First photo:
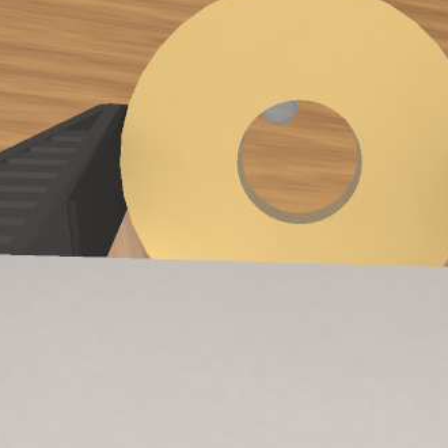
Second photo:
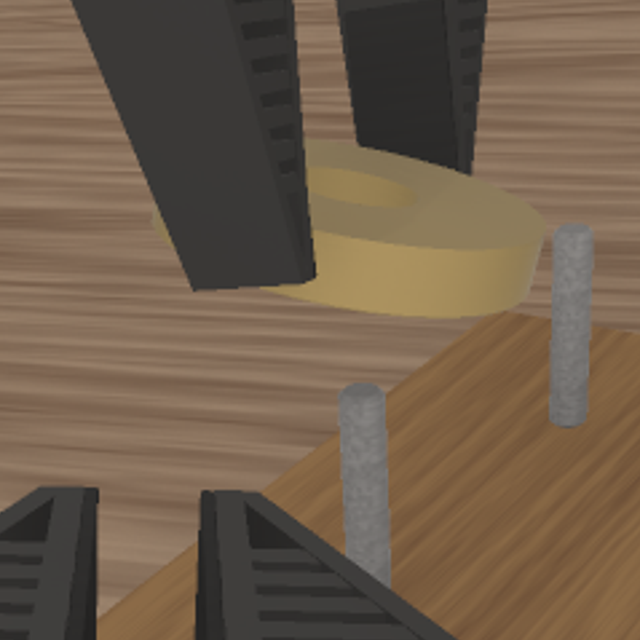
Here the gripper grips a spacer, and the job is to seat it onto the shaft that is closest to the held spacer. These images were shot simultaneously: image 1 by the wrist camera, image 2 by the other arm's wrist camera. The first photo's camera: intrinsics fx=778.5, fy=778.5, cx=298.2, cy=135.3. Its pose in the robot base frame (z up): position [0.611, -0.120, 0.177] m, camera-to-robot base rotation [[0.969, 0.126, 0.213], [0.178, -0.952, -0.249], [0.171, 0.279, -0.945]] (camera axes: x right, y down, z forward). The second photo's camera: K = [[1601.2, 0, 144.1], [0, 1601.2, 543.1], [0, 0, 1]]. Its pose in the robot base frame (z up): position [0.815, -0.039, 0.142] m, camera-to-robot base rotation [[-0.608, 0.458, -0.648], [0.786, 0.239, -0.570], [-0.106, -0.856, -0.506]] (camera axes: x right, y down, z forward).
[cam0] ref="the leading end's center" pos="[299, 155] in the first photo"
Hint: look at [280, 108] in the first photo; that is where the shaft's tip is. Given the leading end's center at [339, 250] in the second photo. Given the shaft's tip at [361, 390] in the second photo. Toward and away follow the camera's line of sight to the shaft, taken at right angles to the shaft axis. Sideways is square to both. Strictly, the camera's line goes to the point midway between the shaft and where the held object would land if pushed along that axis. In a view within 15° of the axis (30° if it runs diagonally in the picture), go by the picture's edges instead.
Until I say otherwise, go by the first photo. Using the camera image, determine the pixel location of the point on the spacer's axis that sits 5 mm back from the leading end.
[299, 159]
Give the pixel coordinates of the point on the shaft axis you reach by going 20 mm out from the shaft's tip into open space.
[299, 139]
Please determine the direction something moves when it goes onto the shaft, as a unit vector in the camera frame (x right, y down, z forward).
[-0.17, -0.28, 0.94]
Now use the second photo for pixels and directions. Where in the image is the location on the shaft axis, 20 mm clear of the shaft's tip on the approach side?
[355, 258]
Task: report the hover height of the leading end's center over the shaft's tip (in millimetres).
20.9 mm
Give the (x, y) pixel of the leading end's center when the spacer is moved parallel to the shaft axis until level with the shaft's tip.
[345, 388]
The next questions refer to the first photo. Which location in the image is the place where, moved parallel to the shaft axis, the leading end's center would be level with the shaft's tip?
[280, 121]
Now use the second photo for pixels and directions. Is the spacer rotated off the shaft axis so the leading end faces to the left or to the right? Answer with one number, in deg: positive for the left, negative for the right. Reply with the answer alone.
14
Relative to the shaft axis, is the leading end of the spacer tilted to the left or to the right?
left
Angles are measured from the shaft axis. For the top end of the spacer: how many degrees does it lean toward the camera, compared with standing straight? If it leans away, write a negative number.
-5°
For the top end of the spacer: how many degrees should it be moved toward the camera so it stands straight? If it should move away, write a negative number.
+5°
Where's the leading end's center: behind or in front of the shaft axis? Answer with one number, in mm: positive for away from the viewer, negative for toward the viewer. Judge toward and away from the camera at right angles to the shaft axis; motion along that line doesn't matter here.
0.9
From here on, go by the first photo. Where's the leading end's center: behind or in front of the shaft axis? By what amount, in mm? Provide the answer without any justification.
behind, 2.1 mm
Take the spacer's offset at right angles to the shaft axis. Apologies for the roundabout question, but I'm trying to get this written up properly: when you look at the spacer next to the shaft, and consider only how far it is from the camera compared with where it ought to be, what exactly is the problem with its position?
It's too far from the camera
